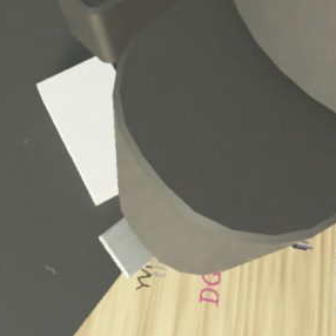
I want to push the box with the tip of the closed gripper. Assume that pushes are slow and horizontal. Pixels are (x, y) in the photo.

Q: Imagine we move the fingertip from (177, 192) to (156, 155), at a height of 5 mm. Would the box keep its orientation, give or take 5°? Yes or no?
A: No
